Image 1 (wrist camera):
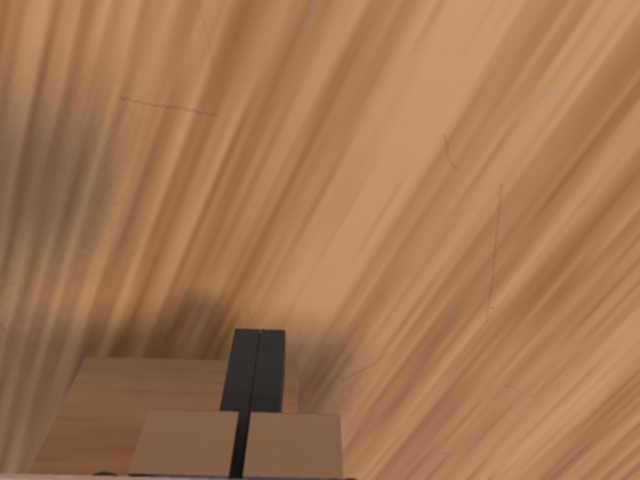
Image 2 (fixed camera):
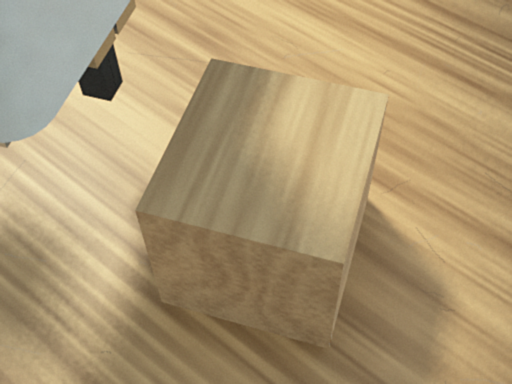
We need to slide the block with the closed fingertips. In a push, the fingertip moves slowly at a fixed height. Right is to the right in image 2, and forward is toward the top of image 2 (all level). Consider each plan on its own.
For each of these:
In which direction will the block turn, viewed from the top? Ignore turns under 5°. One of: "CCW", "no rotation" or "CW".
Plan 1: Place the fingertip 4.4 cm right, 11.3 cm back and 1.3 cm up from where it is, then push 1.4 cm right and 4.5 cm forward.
no rotation
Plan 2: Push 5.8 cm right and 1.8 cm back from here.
CW
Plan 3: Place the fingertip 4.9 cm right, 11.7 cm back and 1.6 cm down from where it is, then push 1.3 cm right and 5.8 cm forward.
no rotation
